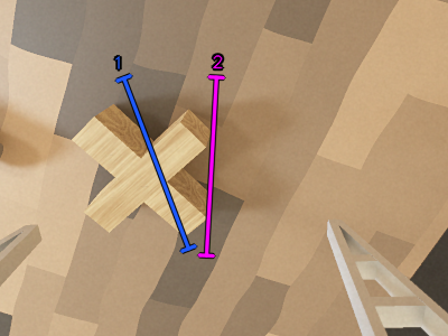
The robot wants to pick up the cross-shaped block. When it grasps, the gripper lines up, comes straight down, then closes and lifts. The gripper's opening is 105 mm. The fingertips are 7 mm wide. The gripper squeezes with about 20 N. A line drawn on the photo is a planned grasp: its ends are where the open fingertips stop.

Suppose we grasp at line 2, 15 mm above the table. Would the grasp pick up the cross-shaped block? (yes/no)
no
